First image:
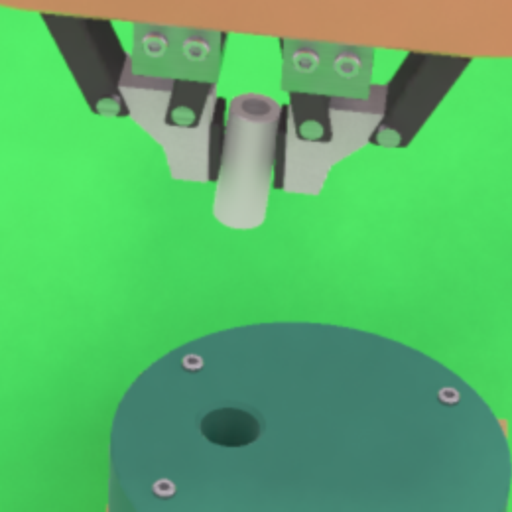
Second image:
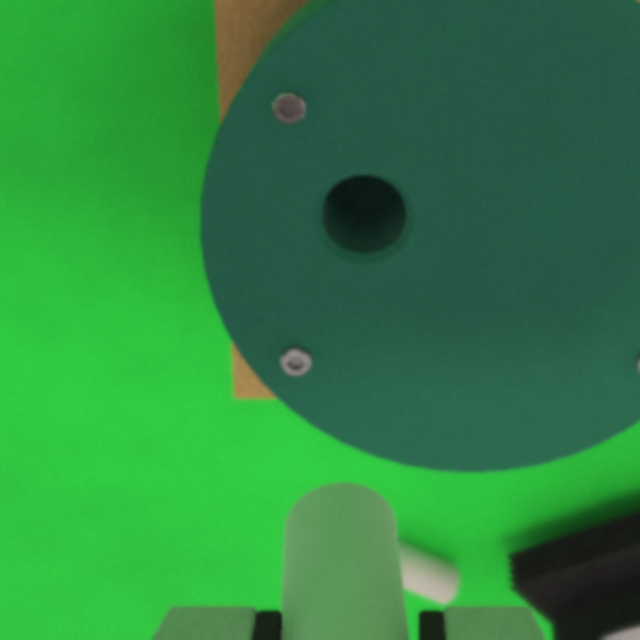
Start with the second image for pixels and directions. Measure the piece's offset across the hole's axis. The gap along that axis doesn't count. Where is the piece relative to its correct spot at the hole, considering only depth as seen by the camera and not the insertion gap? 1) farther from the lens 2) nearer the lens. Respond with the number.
1

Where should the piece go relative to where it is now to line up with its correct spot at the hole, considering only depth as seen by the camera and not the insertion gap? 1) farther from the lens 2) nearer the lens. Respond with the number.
2

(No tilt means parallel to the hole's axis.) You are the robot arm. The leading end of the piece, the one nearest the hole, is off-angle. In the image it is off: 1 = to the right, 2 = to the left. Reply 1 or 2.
2
